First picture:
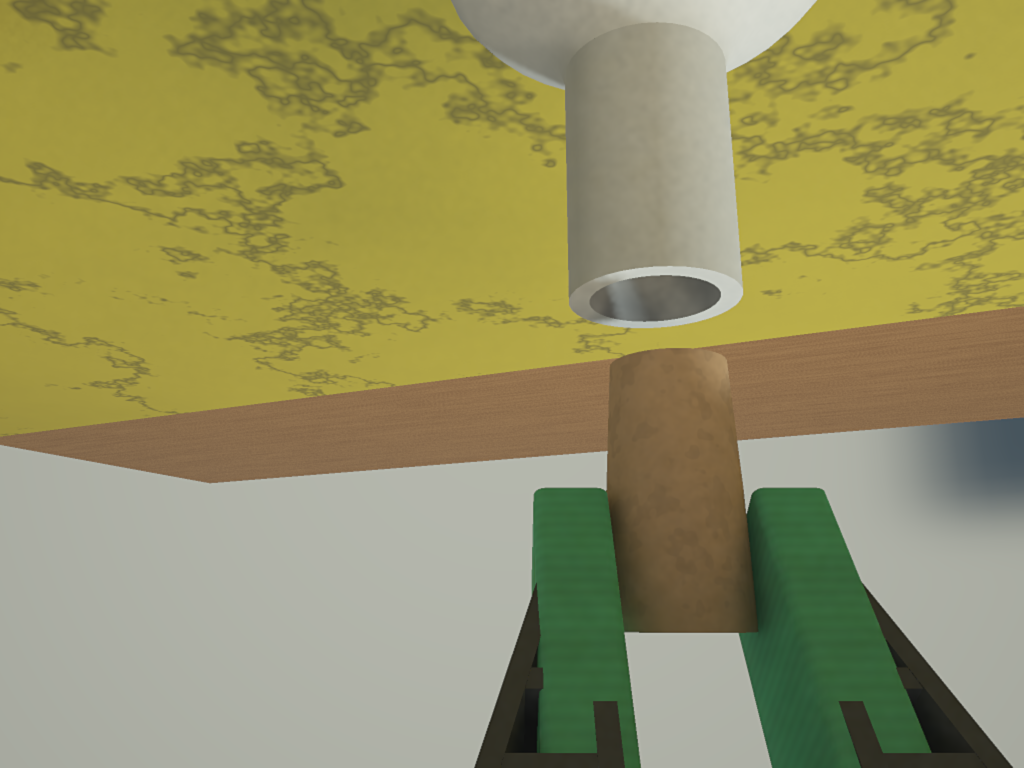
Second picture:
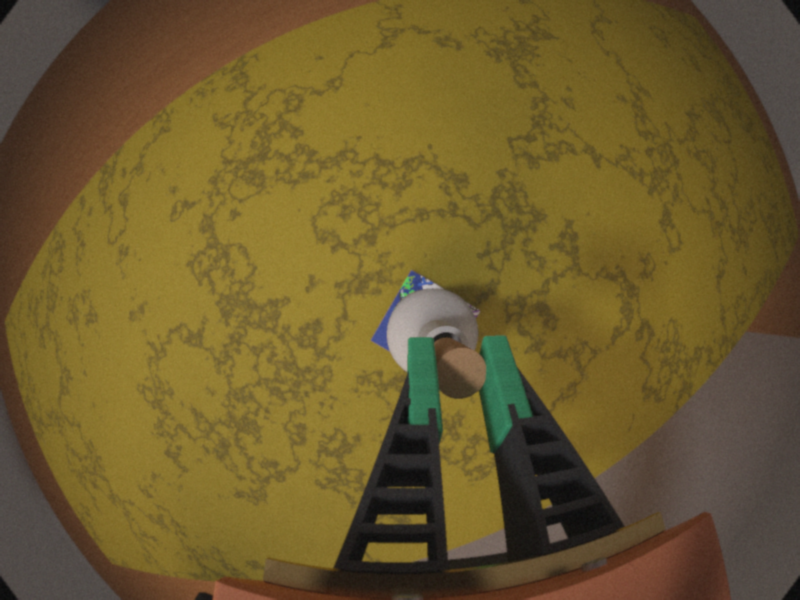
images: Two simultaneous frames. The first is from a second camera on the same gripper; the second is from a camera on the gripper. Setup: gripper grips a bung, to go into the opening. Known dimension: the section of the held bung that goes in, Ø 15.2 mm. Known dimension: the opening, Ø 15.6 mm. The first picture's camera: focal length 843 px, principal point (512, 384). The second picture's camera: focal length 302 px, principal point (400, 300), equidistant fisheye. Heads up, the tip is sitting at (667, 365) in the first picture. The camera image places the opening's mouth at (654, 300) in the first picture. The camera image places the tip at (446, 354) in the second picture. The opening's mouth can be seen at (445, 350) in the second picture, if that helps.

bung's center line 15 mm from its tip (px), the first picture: (674, 493)
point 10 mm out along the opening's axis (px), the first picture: (658, 380)
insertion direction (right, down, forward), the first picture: [0.00, -0.97, 0.26]
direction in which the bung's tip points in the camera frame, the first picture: [0.00, -0.97, 0.26]
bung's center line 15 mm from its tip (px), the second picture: (452, 362)
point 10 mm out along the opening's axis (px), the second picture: (449, 354)
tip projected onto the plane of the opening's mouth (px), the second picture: (443, 350)
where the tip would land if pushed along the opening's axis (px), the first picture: (664, 299)

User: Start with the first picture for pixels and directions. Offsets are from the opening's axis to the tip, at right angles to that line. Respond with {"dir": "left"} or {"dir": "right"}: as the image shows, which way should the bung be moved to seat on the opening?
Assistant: {"dir": "left"}

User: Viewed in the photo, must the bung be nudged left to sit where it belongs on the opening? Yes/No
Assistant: Yes
